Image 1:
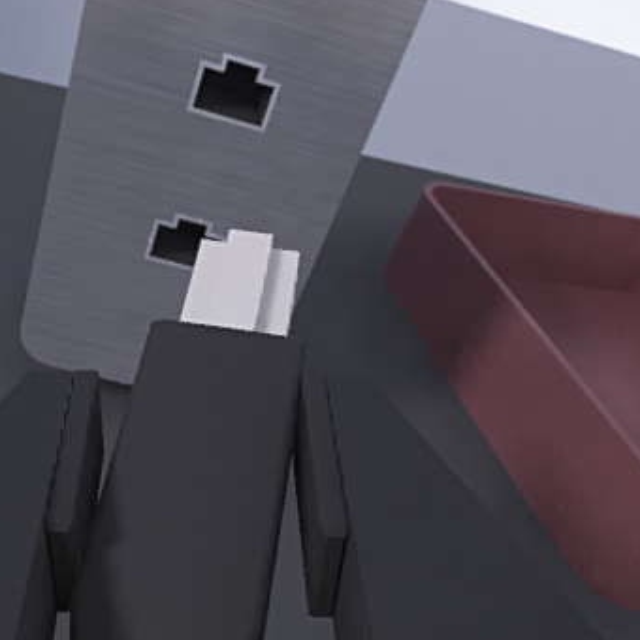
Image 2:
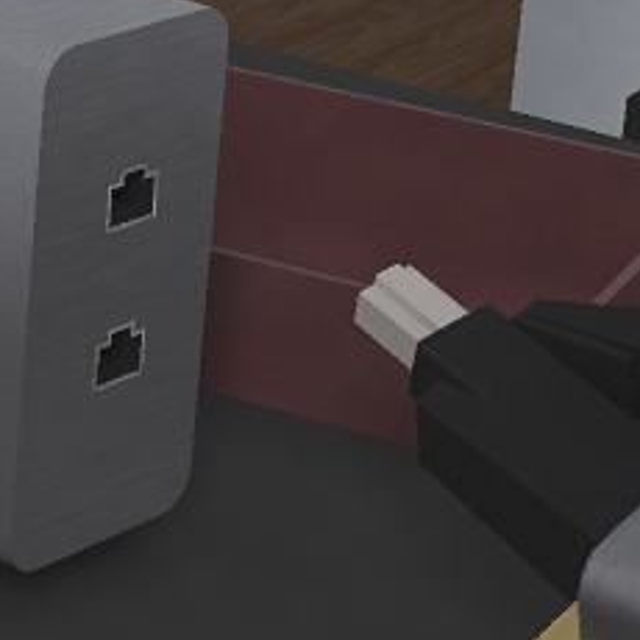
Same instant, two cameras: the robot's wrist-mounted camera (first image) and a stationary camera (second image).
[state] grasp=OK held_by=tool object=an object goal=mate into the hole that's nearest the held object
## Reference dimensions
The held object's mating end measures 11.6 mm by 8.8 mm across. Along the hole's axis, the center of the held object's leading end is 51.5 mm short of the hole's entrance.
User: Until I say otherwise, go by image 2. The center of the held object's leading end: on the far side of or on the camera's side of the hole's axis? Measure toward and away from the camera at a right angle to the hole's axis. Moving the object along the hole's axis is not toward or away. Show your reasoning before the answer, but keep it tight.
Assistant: Image 2: tip at (381, 292), hole at (132, 201)
Image 1: tip at (249, 263), hole at (233, 97)
Let g be the gap along the axis, d the offset away from image 2's camera, and s the offset downward in image 2
s ≈ 0.0 mm
In image 2 it looks 43.2 mm out along the axis: 0.82 g + 0.57 d = 43.2
In image 1 it looks 1.0 mm across the axis (right is positive): 0.71 d - 0.71 s = 1.0
Solving: g = 51.7 mm, d = 1.4 mm
Answer: far side
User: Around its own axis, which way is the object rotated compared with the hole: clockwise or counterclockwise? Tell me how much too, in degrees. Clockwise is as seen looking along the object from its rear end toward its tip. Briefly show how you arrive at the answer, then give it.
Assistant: Across its tip, its midline runs from (355, 306) to (406, 279)
Matched to the hole, that would run from (358, 299) to (404, 286)
So it's rolled about 15° counterclockwise
Answer: 15° counterclockwise
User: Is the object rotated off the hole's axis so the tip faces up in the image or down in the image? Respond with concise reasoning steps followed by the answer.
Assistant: Tip at (381, 292)
30 mm back along its center line: (515, 403)
If it were straight, that would be at (539, 350)
The difference has a component of 57.9 px down in the image
At about 6.29 px/mm, that's 57.9 / 6.29 = 9.2 mm
Its rear end leans asin(9.2 / 30) = 18° that way, so its tip points up in the image
Answer: up
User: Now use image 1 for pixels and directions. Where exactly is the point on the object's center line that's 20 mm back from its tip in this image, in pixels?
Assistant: (220, 396)
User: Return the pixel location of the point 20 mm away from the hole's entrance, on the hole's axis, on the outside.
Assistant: (235, 147)
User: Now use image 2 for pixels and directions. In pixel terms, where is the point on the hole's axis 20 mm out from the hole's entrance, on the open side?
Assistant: (223, 234)
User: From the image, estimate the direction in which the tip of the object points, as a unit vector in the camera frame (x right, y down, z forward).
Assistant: [-0.56, -0.49, 0.67]
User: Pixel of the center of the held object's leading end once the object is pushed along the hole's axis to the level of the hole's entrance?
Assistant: (136, 203)
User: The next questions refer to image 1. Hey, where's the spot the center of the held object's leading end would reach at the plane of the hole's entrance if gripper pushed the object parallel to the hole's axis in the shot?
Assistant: (239, 103)
